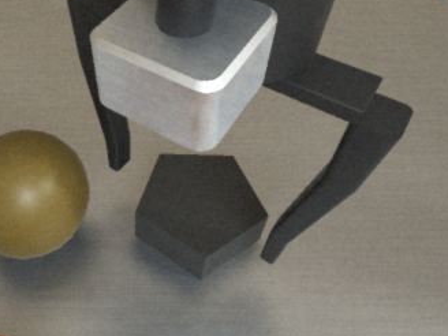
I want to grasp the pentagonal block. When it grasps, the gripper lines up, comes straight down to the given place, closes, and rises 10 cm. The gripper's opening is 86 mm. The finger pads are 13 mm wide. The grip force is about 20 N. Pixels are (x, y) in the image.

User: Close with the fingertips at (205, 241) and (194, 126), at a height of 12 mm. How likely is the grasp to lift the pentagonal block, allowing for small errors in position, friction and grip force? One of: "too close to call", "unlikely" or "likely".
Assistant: unlikely
